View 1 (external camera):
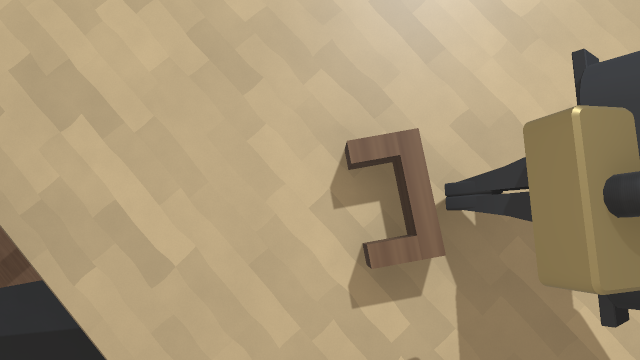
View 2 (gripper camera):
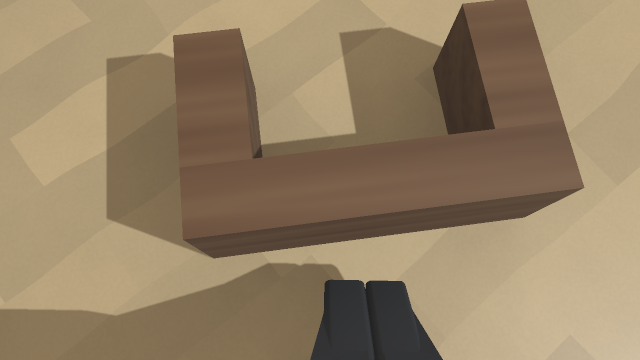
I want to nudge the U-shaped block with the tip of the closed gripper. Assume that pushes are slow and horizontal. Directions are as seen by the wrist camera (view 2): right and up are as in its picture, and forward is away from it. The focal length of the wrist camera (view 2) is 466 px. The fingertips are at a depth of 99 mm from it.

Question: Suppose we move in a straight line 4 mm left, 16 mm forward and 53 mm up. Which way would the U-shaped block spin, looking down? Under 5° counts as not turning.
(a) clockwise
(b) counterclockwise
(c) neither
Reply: a
